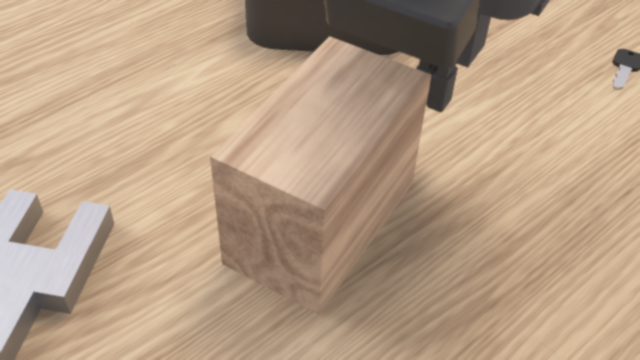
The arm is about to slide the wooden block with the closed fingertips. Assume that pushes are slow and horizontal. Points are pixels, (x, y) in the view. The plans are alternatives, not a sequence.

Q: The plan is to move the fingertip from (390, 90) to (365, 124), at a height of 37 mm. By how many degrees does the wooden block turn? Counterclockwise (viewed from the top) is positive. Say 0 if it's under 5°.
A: 0

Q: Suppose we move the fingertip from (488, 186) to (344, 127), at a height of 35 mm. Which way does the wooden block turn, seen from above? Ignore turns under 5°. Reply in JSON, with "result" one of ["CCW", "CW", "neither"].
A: {"result": "CCW"}

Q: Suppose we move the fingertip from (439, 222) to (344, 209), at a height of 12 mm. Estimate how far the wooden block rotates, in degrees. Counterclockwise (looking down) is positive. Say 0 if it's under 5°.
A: 0

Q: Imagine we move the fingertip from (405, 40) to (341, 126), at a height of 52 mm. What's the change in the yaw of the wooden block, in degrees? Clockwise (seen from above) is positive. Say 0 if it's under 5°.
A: 0

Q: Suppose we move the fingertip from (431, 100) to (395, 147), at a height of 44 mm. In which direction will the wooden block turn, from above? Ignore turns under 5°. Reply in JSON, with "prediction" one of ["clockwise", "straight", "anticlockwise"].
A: {"prediction": "clockwise"}

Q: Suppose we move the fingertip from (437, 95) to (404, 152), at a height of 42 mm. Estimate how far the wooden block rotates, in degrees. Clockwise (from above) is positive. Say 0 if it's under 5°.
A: 9

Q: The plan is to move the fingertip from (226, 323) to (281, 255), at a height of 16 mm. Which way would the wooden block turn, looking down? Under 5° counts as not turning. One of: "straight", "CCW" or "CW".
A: straight

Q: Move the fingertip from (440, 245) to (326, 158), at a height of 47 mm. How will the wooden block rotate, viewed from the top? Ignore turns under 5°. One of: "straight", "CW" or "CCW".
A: straight

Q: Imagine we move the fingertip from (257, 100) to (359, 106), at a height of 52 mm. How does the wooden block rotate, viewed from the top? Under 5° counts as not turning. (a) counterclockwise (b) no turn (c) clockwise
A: c

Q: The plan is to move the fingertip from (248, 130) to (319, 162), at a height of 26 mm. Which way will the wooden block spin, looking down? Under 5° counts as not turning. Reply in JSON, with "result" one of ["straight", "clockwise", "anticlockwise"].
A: {"result": "clockwise"}

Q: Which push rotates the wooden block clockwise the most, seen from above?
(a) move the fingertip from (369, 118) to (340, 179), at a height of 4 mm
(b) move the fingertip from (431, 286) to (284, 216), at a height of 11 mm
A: (b)
